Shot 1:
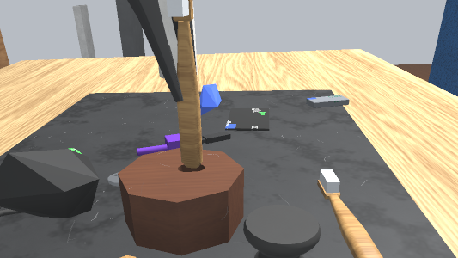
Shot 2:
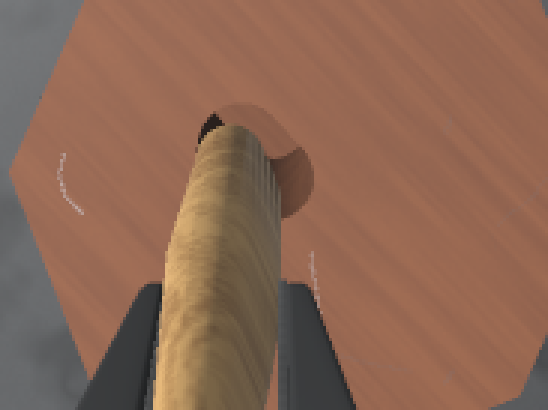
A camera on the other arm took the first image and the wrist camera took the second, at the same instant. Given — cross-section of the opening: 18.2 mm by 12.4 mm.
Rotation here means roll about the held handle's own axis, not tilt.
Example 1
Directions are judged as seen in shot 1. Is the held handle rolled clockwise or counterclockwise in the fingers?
Counterclockwise
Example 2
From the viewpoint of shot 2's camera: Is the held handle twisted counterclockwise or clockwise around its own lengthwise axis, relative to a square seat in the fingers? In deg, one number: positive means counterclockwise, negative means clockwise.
24
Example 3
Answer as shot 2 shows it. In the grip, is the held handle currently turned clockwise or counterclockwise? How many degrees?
Counterclockwise, 24 degrees
